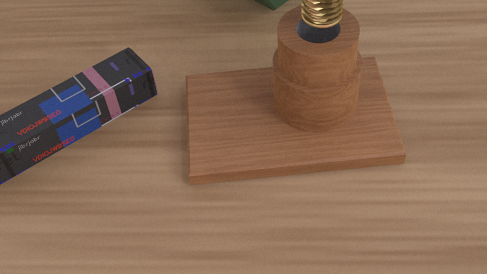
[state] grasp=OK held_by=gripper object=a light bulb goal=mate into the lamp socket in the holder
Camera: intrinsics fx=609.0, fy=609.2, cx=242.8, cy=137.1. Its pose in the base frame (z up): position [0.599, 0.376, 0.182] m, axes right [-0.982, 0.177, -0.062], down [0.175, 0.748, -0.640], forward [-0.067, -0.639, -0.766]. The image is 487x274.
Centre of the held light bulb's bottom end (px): (321, 16)
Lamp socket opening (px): (318, 28)
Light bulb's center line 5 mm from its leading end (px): (322, 4)
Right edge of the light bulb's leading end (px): (341, 17)
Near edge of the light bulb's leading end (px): (320, 28)
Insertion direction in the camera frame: [0.06, 0.64, 0.77]
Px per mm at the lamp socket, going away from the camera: 1.9
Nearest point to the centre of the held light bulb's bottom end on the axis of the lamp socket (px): (318, 16)
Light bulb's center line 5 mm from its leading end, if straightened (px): (321, 4)
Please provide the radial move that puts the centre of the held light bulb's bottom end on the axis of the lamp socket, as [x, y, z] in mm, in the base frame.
[0.8, -0.4, 0.0]
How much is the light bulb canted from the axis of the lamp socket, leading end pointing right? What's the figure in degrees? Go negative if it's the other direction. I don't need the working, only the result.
-1
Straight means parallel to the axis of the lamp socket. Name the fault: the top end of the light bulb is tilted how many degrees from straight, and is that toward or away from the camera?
3 degrees away from the camera
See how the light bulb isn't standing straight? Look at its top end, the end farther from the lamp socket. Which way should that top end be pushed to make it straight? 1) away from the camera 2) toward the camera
2
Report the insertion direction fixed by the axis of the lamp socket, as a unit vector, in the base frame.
[0.00, 0.00, -1.00]
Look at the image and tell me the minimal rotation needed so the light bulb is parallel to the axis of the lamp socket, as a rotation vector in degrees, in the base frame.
[-3, 2, 0]
